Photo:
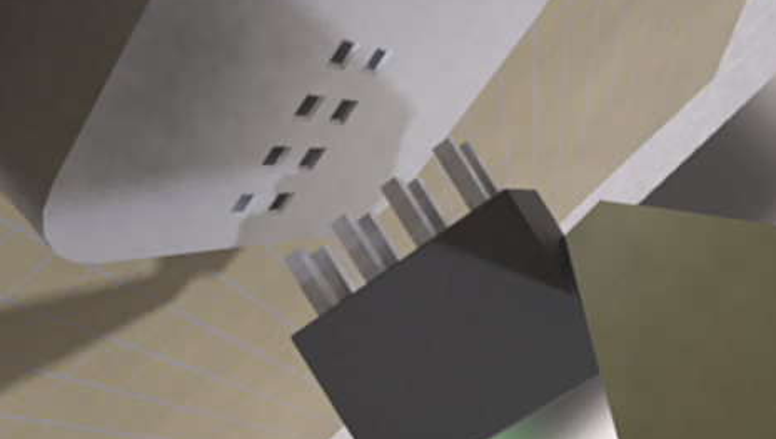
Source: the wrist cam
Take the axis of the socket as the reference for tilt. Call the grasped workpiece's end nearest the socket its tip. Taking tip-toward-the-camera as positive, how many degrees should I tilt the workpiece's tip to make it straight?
-9 degrees

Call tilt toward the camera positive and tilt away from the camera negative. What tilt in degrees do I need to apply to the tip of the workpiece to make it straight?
-9°

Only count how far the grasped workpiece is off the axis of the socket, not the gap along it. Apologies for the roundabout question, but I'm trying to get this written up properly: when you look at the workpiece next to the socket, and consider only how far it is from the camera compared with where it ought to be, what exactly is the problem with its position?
It's too far from the camera

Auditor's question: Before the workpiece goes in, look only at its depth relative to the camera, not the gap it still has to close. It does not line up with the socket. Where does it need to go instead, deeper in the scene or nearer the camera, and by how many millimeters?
Nearer the camera, 0.9 mm

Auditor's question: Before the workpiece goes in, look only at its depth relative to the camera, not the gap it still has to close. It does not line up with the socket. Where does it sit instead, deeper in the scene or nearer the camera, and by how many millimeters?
Deeper in the scene, 0.9 mm

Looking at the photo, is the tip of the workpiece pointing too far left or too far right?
It's pointing too far right.

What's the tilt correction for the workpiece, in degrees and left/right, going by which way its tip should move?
12° left

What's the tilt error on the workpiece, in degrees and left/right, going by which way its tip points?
12° right
